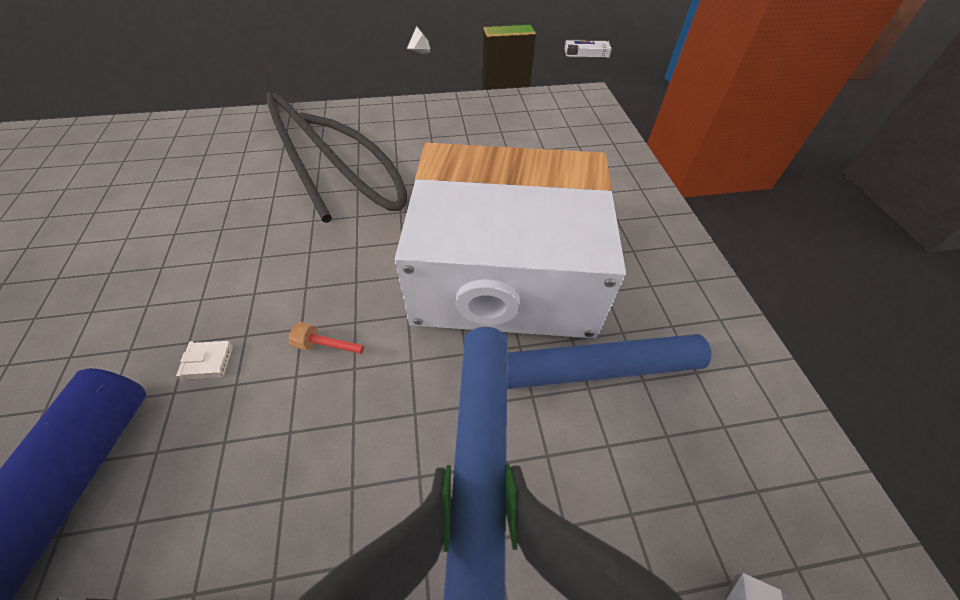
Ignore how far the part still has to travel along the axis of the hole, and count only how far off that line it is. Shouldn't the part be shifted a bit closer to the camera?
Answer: No
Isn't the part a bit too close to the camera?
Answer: Yes
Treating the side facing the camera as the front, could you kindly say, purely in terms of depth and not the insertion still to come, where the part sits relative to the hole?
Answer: In front of it
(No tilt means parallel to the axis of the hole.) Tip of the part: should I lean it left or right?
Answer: Right.
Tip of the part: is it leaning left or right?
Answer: Left.
